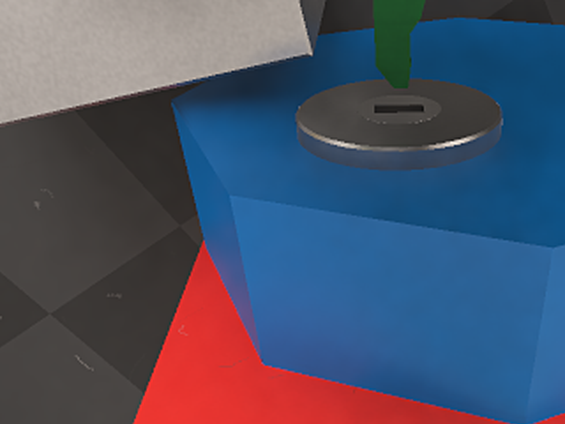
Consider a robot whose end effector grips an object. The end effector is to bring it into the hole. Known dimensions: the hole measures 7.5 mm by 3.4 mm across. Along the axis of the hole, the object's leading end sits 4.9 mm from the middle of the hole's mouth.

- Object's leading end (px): (400, 82)
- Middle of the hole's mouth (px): (398, 109)
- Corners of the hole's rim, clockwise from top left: (374, 105), (422, 104), (424, 112), (374, 113)
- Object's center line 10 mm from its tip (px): (400, 5)
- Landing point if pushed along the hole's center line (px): (401, 119)
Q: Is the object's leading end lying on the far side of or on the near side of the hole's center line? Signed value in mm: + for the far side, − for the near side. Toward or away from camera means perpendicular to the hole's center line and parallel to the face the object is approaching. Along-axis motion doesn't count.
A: -4
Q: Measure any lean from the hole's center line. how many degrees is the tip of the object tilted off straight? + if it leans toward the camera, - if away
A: -11°
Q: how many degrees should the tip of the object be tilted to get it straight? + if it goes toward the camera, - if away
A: +11°
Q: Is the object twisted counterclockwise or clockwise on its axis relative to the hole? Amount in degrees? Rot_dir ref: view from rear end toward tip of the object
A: 2 degrees clockwise
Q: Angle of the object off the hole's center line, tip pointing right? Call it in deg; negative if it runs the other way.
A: 0
